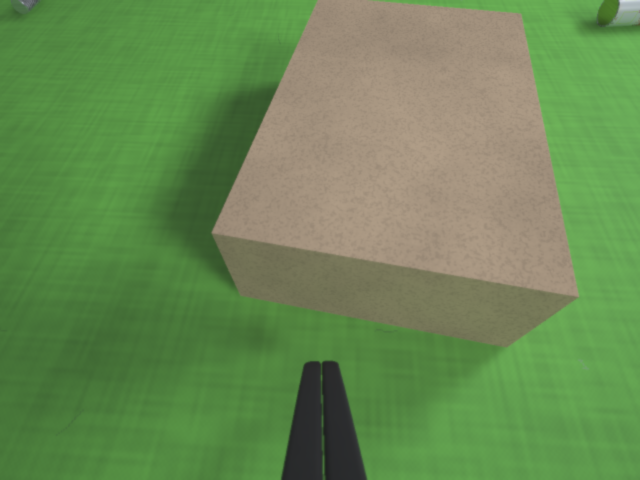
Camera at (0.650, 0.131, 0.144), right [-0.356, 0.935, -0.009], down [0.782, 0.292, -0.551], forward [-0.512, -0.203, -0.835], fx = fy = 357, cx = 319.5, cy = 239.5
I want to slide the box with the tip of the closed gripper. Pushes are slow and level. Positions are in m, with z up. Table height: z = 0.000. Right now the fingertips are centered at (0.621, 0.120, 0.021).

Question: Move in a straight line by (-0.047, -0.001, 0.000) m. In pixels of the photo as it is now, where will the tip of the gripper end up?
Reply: (360, 254)

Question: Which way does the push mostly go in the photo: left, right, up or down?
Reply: up

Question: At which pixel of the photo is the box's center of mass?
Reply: (395, 139)

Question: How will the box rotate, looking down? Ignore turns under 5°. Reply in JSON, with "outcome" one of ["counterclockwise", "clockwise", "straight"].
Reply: {"outcome": "straight"}

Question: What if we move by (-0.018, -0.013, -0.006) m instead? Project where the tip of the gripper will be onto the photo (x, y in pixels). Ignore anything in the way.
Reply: (305, 314)

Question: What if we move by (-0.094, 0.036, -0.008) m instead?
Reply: (465, 205)

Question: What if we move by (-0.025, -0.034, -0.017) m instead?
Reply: (266, 292)

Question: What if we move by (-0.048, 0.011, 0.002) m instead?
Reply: (391, 257)
